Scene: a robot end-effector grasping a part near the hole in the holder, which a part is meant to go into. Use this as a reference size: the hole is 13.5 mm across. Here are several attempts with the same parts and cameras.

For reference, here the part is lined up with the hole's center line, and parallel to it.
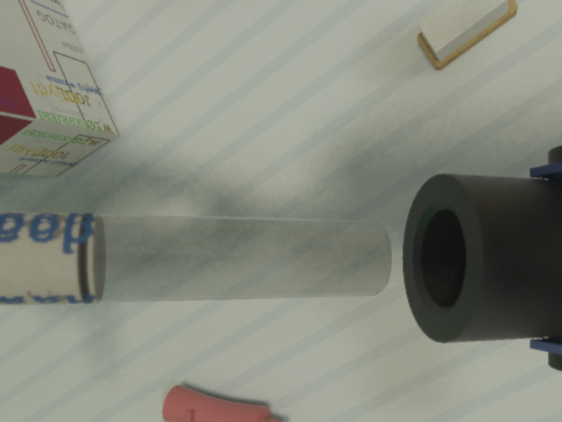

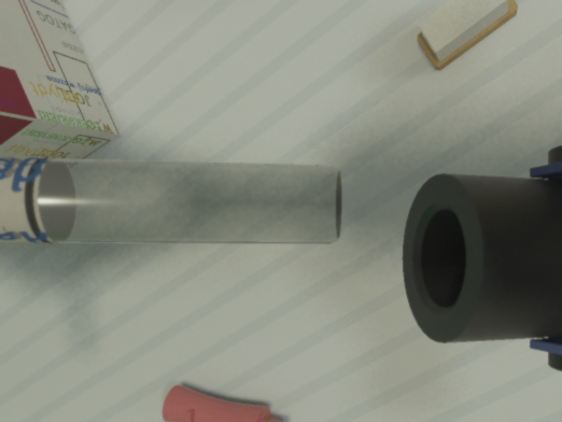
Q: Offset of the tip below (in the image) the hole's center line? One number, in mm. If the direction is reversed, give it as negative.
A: -6.8
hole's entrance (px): (436, 258)
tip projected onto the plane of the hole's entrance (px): (441, 208)
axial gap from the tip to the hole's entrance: 14.4 mm

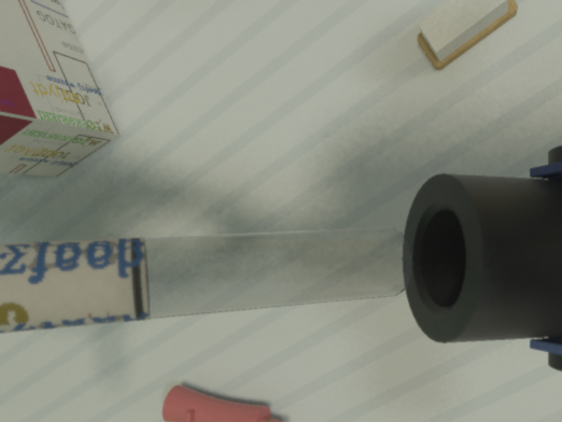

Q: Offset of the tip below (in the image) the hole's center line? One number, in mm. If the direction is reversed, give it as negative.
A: +0.4

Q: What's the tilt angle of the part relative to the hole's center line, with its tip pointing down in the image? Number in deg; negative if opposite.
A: -3
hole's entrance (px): (436, 258)
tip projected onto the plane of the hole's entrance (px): (421, 261)
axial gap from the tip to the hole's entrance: 3.8 mm

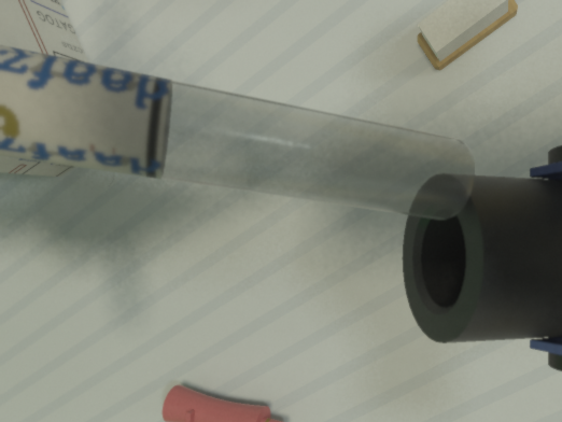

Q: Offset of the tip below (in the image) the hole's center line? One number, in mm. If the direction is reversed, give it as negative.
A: -10.1

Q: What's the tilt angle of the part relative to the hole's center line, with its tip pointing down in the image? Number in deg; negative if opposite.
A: +6
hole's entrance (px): (436, 258)
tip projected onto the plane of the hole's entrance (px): (464, 181)
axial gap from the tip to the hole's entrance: 1.4 mm

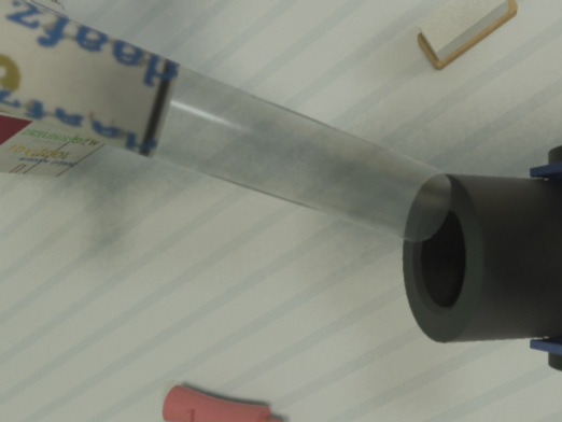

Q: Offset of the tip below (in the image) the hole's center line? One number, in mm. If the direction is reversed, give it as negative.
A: -6.8

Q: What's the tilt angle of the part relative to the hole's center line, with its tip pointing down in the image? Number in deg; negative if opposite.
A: +15
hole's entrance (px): (436, 258)
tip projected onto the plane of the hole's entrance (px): (447, 207)
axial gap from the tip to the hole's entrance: 2.6 mm

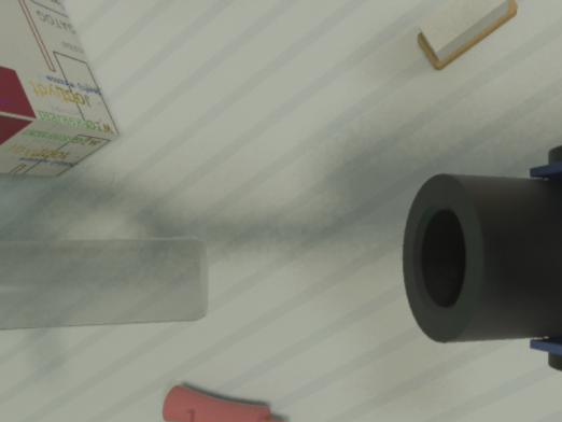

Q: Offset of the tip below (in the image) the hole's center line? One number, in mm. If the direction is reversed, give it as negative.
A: +2.4

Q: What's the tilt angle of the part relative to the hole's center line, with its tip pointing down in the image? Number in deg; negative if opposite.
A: -2
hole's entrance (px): (436, 258)
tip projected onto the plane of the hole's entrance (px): (436, 275)
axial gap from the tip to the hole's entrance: 30.6 mm
